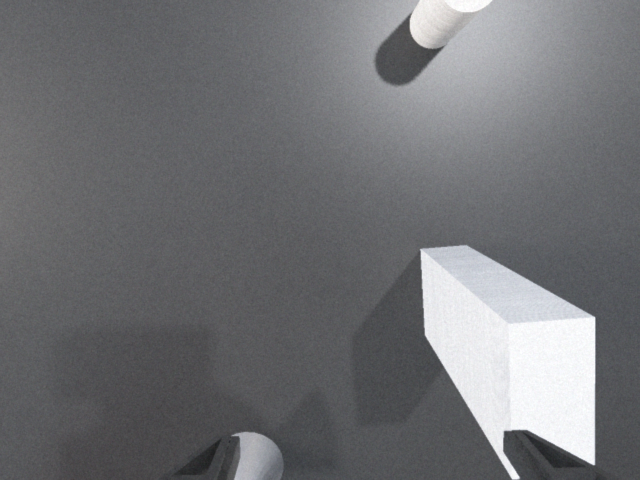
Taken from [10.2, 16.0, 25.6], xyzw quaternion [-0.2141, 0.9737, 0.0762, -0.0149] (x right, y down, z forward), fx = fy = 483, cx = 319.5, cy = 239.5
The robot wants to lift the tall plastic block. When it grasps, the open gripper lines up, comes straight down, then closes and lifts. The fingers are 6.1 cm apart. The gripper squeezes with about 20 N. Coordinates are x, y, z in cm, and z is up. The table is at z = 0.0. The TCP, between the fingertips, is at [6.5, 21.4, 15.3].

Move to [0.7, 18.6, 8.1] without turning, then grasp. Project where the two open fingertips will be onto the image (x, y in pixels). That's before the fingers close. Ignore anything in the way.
[440, 335] and [602, 331]

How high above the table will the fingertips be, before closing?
8.1 cm

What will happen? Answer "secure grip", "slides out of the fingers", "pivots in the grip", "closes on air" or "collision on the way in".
secure grip

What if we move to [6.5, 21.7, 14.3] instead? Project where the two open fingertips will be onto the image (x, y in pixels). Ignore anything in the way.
[240, 437] and [482, 432]

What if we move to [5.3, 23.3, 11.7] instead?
[268, 447] and [463, 443]
